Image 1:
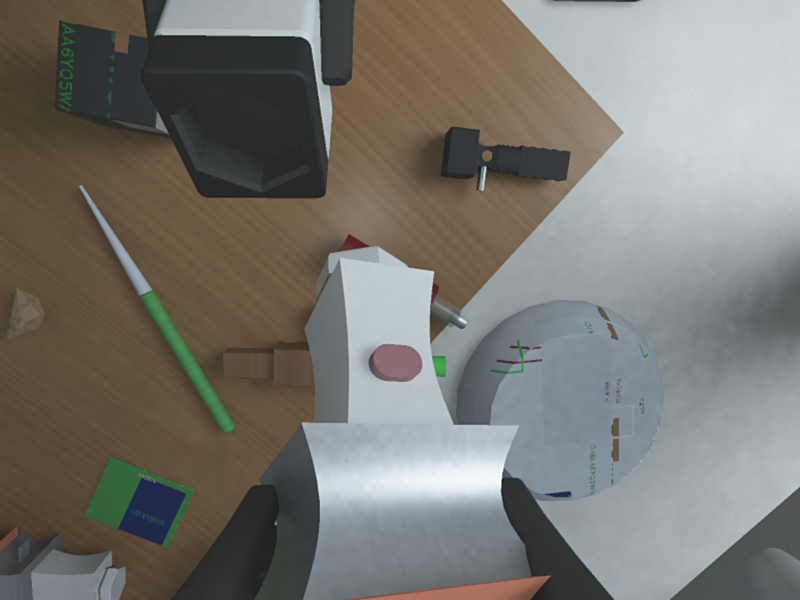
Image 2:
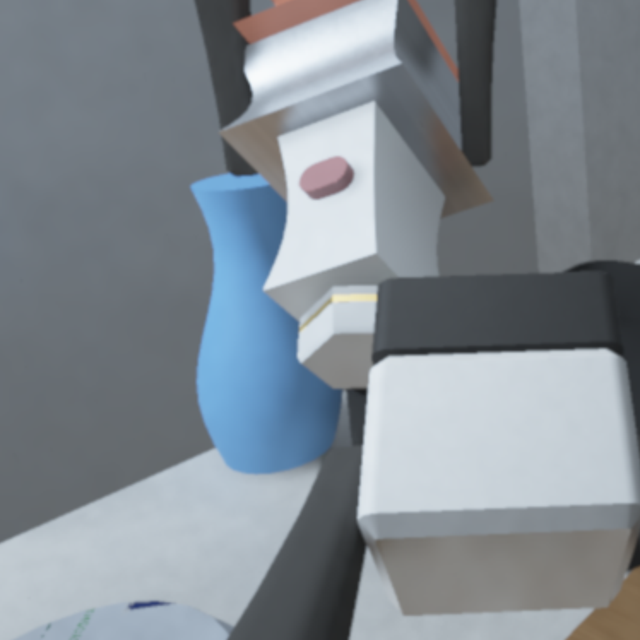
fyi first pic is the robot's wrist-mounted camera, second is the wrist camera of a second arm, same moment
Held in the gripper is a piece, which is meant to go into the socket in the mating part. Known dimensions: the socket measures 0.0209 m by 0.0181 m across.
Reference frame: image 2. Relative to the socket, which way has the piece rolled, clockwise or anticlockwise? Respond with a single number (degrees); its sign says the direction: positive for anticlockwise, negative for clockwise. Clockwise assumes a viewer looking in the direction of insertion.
-21
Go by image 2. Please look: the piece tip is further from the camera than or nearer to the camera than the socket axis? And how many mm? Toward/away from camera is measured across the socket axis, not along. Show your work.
Image 2: tip at (366, 361), socket at (497, 340)
Image 1: tip at (361, 271), socket at (245, 144)
Let g be the gap along the axis, d the offset away from image 2's camera, and s the offset to the right in image 2
s ≈ -15.9 mm
In image 2 it looks -2.2 mm out along the axis: 0.87 g - 0.49 d - 0.05 s = -2.2
In image 1 it looks 17.1 mm out along the axis: 0.71 g + 0.63 d + 0.32 s = 17.1
Solving: g = 10.0 mm, d = 23.9 mm
So: further, 23.9 mm
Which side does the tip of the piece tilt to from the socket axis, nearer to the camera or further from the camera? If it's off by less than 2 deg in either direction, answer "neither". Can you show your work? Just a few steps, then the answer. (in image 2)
Tip at (366, 361)
50 mm back along its center line: (366, 106)
If it were straight, that would be at (388, 104)
The difference has a component of 2.1 px further from the camera
At about 4.02 px/mm, that's 2.1 / 4.02 = 0.5 mm
Its back end leans asin(0.5 / 50) = 1° that way, so its tip points nearer to the camera
So: neither
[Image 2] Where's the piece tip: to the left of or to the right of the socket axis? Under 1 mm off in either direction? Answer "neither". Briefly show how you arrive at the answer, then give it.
Tip at (366, 361), socket at (497, 340)
Gap along the axis ≈ 10.1 mm
Pushed straight in, it lands at (359, 432)
Its miss has a component of 133.7 px to the left
Scale that way ≈ 8.42 px/mm
Offset = 133.7 / 8.42 = 15.9 mm
So: left
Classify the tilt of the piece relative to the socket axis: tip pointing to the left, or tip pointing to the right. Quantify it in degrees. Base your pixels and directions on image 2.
right, 5 deg
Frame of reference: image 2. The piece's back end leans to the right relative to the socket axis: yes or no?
no
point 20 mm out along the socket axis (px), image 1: (226, 245)
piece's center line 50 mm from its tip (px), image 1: (381, 557)
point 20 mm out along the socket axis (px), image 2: (493, 198)
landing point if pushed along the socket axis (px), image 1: (363, 229)
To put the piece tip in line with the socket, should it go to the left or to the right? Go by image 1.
left
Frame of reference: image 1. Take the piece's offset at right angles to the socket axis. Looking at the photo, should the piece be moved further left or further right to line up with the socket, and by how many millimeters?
Further left, 22.2 mm
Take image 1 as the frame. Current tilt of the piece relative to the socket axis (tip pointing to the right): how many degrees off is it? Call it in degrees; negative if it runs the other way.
-4
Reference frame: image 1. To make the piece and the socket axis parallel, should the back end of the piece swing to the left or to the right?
left
